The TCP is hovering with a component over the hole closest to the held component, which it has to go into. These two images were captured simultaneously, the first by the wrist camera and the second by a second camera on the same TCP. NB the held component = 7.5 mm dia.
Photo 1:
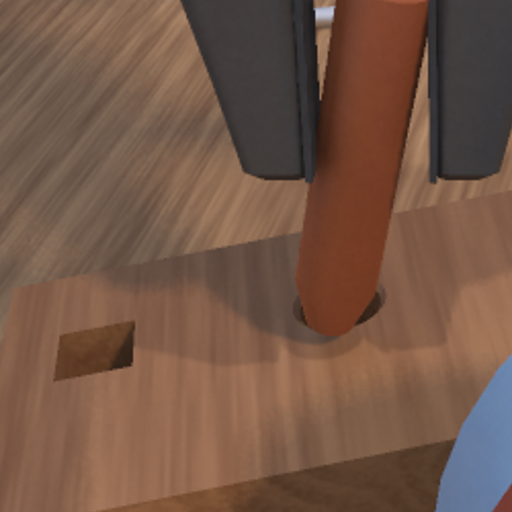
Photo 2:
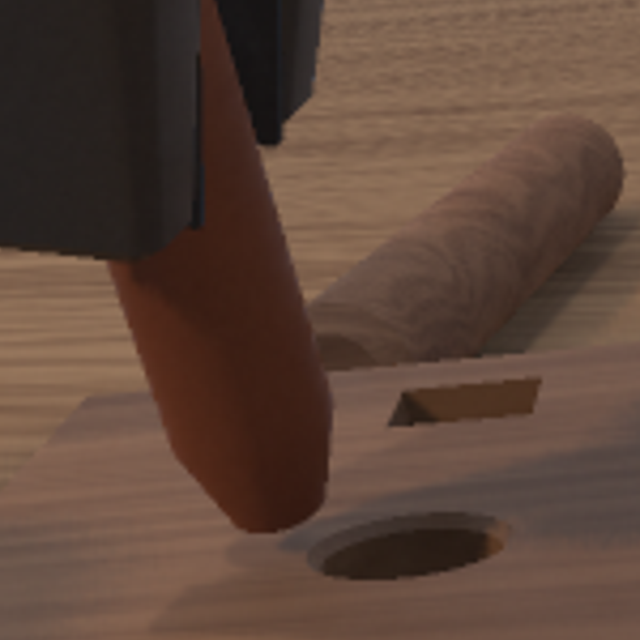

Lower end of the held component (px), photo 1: (329, 320)
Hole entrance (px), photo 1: (339, 301)
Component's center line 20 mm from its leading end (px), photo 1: (361, 135)
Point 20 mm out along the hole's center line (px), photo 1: (296, 118)
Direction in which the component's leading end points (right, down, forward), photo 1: [-0.20, 0.71, 0.68]
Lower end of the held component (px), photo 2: (278, 503)
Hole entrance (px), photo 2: (409, 545)
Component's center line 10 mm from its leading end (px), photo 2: (217, 316)
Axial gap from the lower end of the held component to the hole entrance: 2 mm
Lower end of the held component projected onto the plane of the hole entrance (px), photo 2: (285, 548)
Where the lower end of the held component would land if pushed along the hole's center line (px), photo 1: (333, 338)
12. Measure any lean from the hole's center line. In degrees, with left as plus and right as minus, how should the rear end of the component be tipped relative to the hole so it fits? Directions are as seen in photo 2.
-8°
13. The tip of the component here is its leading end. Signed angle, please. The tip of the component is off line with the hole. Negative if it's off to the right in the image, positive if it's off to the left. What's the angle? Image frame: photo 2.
-8°
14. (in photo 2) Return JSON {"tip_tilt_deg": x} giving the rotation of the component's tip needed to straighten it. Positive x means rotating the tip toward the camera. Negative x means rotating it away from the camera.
{"tip_tilt_deg": 18}
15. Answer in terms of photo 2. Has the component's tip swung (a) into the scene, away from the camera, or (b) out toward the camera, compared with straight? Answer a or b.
a
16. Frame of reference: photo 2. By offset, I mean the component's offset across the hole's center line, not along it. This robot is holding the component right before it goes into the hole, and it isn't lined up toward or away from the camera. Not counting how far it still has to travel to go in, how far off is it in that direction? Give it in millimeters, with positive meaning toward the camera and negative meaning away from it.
-2 mm
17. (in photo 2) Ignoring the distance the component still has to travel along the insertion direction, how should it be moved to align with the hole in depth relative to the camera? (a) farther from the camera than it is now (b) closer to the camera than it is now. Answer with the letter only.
b
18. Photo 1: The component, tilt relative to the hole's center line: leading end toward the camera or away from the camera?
Away
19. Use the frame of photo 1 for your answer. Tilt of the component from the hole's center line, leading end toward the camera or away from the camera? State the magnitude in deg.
Away, 6 deg
